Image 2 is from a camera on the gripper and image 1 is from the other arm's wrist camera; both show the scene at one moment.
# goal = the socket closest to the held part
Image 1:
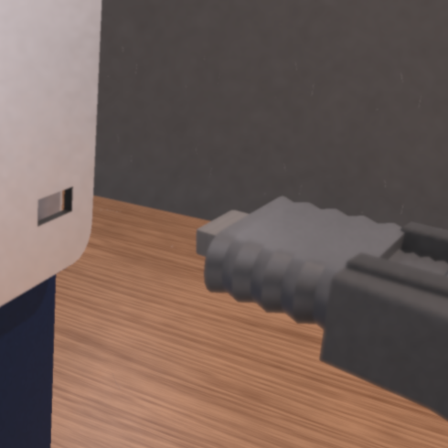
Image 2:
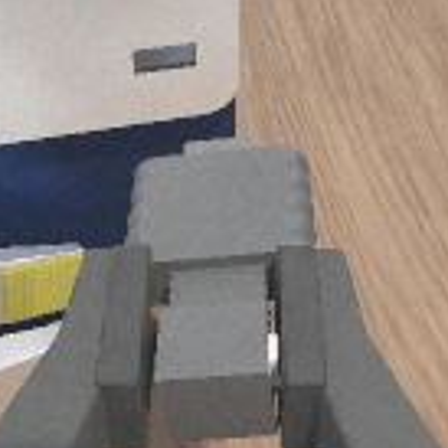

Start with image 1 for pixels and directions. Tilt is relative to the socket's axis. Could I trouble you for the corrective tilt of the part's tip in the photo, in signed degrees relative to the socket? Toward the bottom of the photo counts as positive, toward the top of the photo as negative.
+5°
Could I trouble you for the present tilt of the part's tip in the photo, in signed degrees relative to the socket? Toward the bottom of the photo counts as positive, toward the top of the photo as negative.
-5°
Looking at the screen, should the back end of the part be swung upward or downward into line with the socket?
upward
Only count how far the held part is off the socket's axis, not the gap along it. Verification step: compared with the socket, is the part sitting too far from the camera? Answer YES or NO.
YES
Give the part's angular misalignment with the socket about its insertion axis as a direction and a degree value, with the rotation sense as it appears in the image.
anticlockwise 7 deg
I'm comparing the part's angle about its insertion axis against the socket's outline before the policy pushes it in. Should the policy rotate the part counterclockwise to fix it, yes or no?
No.
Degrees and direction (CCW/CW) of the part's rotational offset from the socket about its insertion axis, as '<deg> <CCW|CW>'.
7 CCW
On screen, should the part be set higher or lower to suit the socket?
lower
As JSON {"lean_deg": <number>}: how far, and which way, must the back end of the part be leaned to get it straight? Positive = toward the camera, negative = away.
{"lean_deg": -14}
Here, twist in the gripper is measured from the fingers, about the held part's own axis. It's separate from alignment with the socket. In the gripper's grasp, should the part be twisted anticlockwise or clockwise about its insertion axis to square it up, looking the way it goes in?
Clockwise
